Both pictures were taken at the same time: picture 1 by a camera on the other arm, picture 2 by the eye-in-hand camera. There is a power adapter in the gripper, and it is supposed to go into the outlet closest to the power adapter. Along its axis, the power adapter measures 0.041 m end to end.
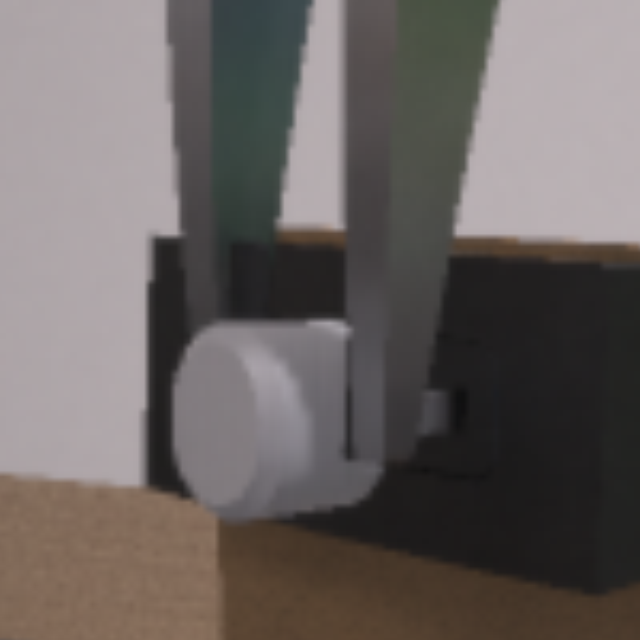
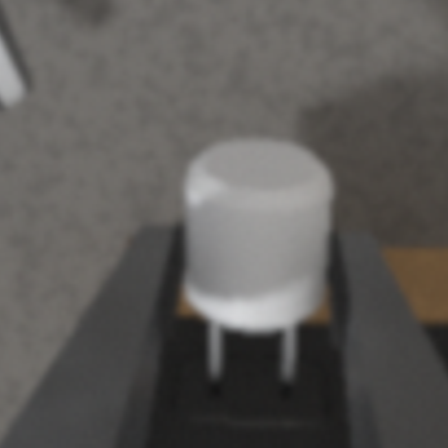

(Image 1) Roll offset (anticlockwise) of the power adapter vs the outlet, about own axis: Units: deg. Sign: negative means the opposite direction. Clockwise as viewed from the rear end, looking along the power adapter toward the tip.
0.0

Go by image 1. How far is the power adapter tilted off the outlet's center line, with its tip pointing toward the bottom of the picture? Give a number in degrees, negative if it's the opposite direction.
0.2

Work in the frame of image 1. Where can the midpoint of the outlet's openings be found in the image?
(430, 404)

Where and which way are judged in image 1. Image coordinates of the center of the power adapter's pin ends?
(416, 406)

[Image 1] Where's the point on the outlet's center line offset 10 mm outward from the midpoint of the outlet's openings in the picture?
(387, 408)

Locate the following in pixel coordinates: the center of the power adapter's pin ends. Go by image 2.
(251, 373)

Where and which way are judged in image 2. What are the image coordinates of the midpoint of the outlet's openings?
(251, 388)

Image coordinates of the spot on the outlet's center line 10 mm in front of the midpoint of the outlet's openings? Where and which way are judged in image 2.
(252, 342)

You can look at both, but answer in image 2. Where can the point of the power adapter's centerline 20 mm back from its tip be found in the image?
(255, 277)

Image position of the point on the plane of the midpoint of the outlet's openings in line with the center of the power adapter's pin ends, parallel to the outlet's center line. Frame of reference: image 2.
(251, 388)

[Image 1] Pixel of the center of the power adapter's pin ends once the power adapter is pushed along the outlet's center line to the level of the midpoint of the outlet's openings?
(430, 404)
